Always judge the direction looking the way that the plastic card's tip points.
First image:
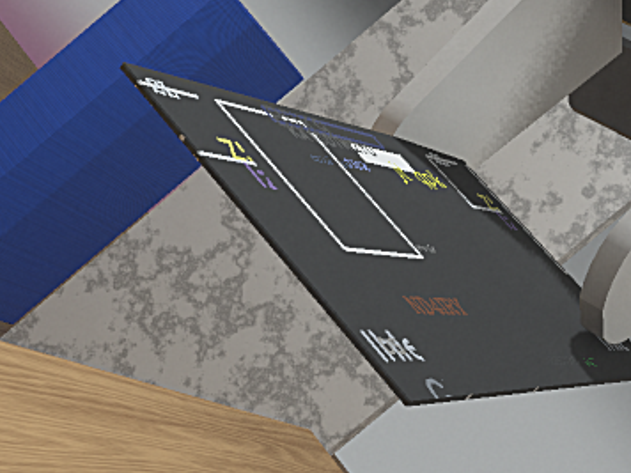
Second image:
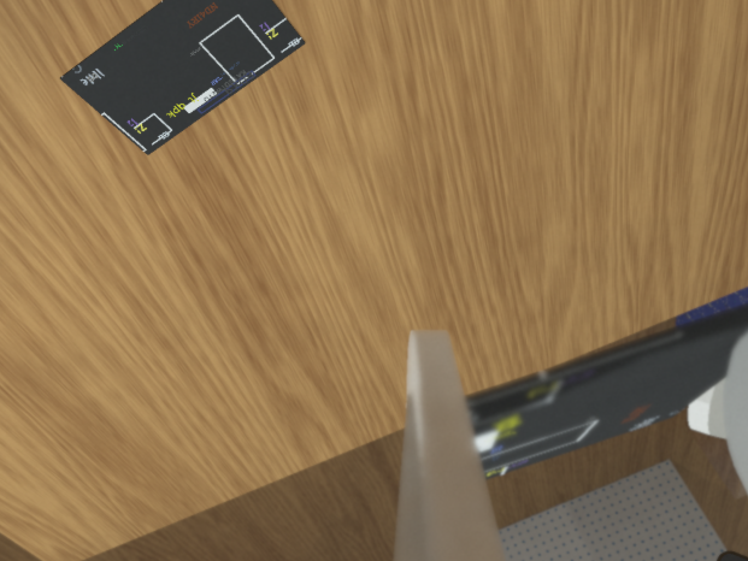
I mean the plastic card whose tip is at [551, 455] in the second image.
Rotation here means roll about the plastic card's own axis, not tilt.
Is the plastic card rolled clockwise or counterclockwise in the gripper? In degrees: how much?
17° counterclockwise
